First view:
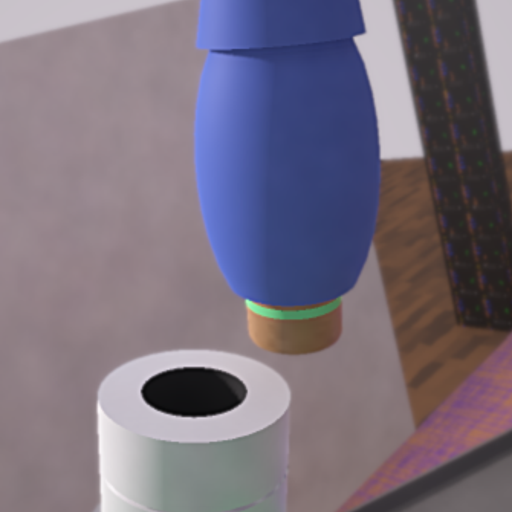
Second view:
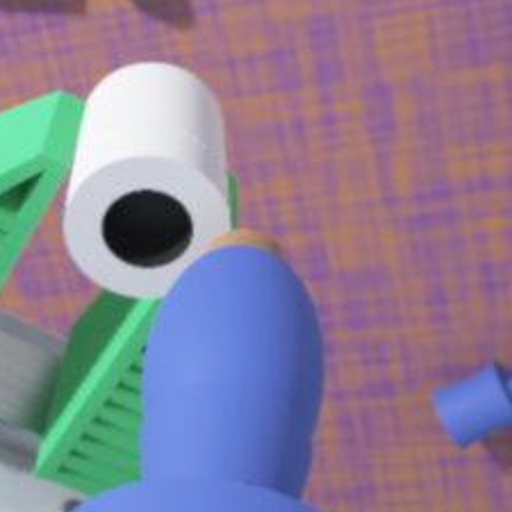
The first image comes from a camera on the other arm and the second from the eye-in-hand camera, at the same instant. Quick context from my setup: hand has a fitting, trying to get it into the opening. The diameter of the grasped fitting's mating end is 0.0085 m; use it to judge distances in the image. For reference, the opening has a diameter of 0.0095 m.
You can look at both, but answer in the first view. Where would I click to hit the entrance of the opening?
(194, 390)
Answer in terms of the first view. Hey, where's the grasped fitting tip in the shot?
(295, 333)
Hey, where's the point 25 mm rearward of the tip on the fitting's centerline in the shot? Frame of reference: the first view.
(281, 56)
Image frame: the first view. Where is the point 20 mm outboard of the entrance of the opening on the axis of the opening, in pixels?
(194, 168)
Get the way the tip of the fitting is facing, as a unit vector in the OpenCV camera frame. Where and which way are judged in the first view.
[0.09, 0.95, 0.31]
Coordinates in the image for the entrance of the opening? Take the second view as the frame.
(147, 229)
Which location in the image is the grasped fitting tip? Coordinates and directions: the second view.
(244, 263)
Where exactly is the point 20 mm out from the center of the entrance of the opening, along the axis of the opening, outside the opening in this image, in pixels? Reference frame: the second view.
(140, 350)
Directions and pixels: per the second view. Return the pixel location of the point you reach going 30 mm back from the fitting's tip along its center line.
(222, 481)
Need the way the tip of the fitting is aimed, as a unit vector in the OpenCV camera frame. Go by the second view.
[0.13, -0.49, 0.86]
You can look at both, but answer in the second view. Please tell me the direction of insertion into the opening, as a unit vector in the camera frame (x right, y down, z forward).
[0.03, -0.49, 0.87]
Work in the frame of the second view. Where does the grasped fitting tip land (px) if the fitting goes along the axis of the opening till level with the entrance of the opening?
(242, 242)
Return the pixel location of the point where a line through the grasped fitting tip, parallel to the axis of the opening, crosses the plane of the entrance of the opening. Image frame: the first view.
(294, 373)
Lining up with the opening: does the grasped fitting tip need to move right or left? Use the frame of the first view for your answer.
Left
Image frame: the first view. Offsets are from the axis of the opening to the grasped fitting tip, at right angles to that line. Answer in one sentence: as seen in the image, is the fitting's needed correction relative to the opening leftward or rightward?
Its needed correction is leftward.
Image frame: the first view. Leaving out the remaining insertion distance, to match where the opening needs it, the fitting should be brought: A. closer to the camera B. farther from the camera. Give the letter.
A
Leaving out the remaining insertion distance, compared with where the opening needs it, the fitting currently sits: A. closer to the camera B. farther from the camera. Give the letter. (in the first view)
B
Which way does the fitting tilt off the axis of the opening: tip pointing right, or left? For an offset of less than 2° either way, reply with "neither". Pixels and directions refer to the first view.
Right
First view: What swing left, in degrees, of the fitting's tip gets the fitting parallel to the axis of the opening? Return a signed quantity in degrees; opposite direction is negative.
5
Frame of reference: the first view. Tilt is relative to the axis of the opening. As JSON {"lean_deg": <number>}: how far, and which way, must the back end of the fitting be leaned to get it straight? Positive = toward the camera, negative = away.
{"lean_deg": -4}
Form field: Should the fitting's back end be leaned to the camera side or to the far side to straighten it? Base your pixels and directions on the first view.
The back end should be leaned 4° to the far side.
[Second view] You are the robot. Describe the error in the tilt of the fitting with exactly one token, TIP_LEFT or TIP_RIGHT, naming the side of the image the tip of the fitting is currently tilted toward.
TIP_RIGHT
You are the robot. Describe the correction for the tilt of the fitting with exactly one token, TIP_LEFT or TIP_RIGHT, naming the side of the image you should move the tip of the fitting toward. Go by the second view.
TIP_LEFT
